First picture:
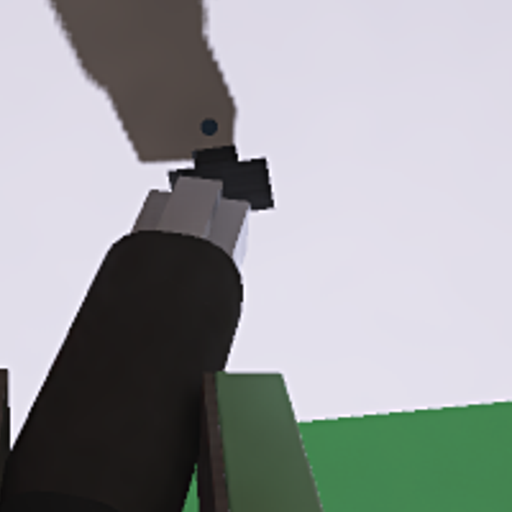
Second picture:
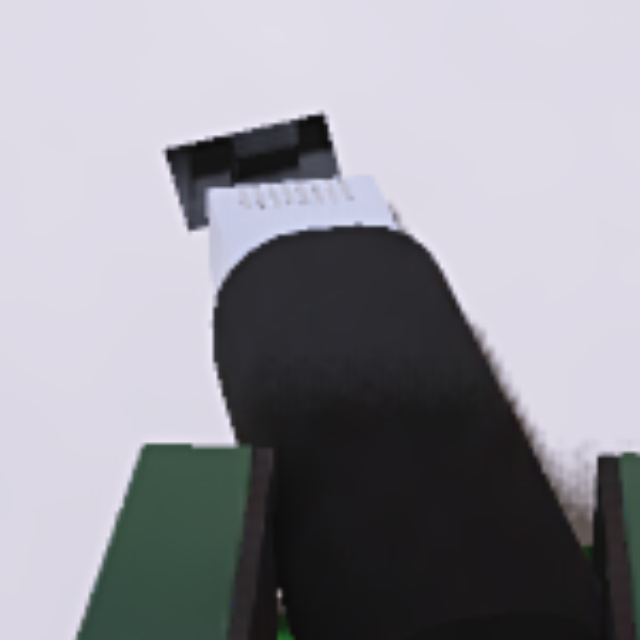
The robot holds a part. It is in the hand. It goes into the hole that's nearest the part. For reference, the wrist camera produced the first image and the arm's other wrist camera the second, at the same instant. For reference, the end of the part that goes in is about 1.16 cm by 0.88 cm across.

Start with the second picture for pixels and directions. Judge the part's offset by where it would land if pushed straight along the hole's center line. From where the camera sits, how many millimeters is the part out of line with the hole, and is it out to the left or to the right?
2.3 mm, to the right
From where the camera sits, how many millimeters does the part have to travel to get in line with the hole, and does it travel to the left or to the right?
2.3 mm, to the left
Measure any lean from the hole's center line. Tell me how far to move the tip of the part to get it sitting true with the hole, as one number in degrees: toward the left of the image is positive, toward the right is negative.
-8°
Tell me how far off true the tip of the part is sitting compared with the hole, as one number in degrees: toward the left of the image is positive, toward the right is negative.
8°
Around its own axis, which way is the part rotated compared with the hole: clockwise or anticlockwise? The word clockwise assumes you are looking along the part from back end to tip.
Clockwise
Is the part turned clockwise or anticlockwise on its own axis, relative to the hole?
Clockwise
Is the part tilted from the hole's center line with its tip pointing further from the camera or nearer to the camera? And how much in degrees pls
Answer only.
Further, 1°
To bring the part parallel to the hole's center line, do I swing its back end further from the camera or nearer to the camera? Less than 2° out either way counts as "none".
none
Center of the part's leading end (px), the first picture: (198, 219)
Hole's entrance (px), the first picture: (221, 189)
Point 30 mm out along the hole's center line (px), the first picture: (211, 326)
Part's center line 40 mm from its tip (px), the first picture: (116, 433)
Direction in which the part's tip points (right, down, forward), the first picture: [0.25, -0.51, 0.82]
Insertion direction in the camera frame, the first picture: [0.11, -0.50, 0.86]
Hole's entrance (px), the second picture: (255, 172)
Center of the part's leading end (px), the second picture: (290, 223)
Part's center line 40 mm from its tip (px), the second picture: (414, 541)
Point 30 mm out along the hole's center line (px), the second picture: (262, 389)
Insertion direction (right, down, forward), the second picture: [-0.08, -0.48, 0.88]
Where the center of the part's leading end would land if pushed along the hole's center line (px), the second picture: (287, 172)
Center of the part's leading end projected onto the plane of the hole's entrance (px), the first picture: (202, 187)
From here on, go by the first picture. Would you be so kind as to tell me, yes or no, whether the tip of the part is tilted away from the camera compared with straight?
No
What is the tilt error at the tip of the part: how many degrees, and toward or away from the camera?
2° toward the camera
